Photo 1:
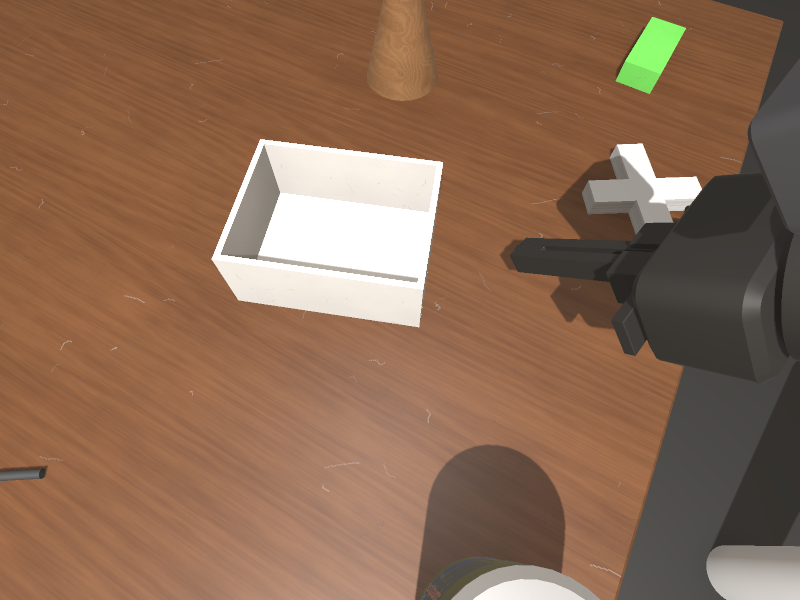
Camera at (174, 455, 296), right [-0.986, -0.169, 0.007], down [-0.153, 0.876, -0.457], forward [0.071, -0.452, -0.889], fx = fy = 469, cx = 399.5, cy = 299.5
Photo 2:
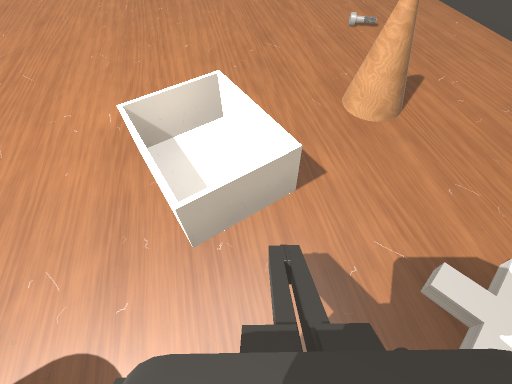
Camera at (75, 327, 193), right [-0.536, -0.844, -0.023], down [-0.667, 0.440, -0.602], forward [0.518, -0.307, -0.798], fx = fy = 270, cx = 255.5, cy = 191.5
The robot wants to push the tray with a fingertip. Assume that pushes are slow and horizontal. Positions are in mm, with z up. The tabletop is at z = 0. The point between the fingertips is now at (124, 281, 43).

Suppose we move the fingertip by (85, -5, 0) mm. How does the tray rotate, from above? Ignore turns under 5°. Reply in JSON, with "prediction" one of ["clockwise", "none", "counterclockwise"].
{"prediction": "none"}

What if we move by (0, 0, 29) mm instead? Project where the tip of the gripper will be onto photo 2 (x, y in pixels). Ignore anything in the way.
(286, 231)

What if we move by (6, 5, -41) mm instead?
(269, 275)

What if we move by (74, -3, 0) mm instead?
(227, 173)

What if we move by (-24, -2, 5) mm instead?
(313, 283)

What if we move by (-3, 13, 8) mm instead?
(269, 265)

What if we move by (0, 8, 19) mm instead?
(273, 247)
